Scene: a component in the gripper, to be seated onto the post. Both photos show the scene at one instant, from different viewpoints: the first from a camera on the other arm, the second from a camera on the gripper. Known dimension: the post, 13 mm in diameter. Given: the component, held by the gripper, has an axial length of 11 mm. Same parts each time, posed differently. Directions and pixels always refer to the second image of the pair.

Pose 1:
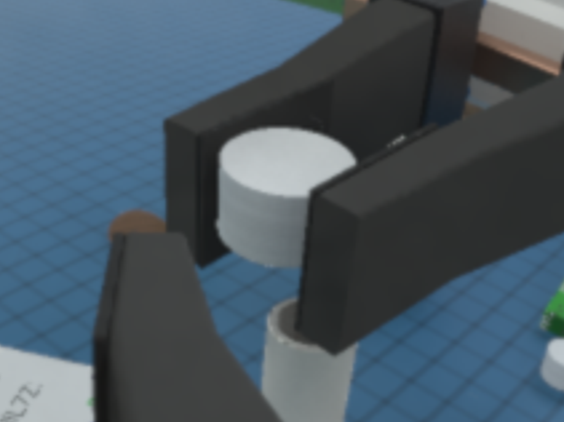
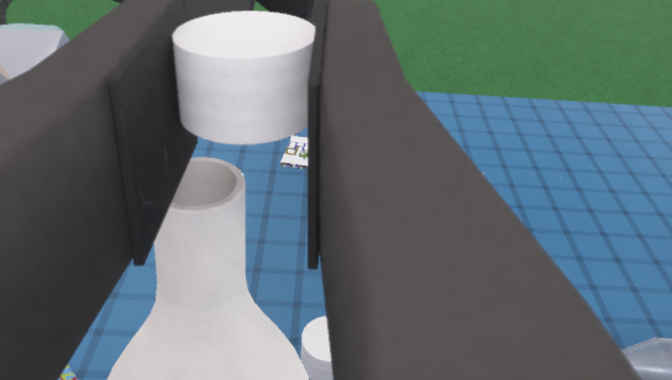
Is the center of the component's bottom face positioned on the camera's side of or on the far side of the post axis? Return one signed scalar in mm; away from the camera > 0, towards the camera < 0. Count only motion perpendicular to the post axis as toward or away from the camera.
-1.5
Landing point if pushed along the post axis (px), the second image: (249, 186)
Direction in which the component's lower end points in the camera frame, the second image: [-0.02, 0.91, 0.42]
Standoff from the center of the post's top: 11.7 mm

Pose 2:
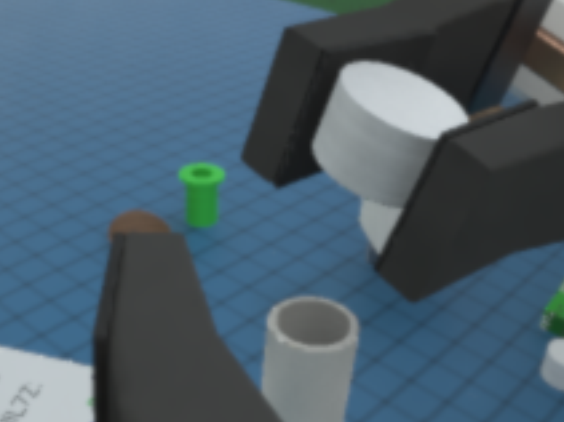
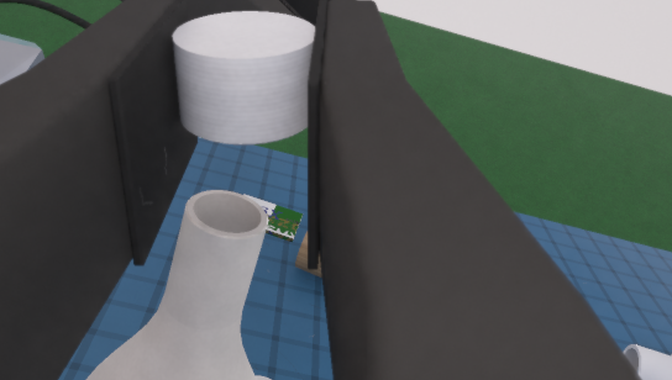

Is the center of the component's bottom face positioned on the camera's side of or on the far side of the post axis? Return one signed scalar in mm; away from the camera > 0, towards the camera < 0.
-9.3
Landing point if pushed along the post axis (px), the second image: (214, 246)
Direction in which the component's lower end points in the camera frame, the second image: [-0.02, 0.91, 0.42]
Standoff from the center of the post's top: 21.2 mm

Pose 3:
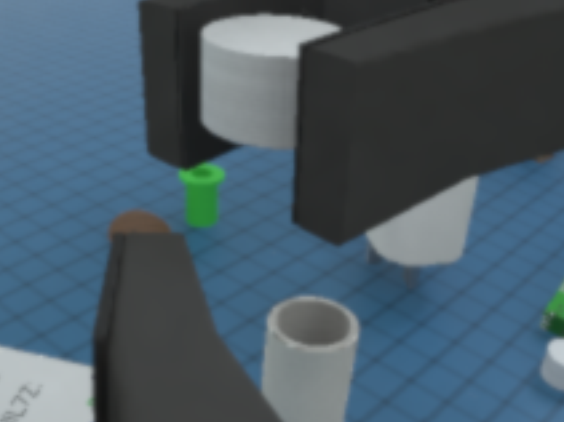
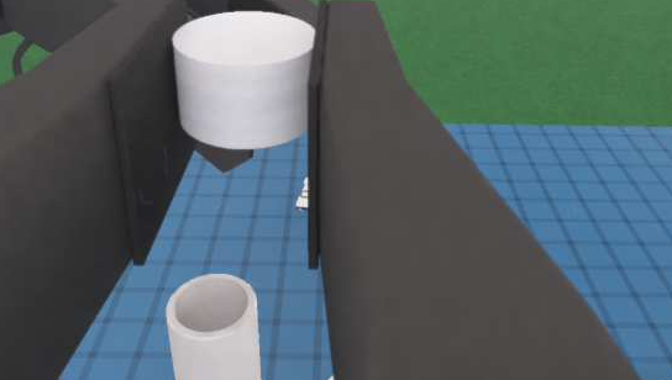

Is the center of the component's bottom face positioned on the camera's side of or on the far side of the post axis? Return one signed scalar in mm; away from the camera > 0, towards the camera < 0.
+2.7
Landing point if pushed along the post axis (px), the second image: (258, 284)
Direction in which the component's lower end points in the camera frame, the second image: [-0.04, 0.89, 0.46]
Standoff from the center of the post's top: 29.2 mm

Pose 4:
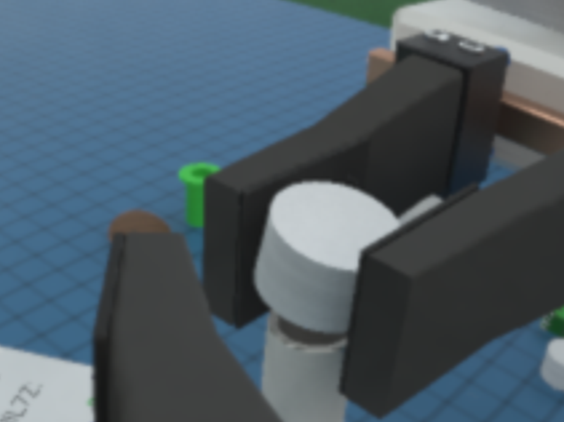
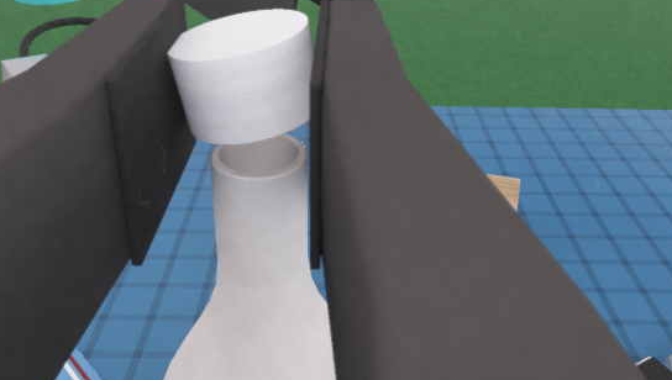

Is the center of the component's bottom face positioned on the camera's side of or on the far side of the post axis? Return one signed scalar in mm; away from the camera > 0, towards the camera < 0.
0.0
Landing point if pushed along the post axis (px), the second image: (259, 152)
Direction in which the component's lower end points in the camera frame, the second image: [0.17, 0.90, 0.40]
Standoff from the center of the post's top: 6.0 mm
